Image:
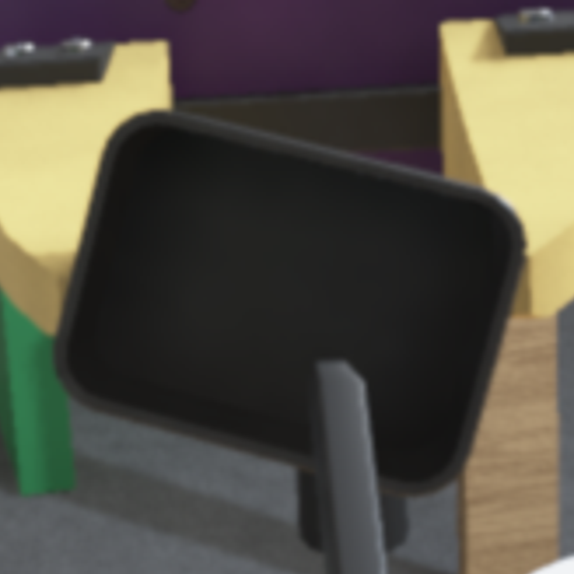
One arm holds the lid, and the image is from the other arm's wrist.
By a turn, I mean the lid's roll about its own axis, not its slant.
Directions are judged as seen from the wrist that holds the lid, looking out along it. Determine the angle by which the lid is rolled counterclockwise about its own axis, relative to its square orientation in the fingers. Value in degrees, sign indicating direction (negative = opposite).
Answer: 17
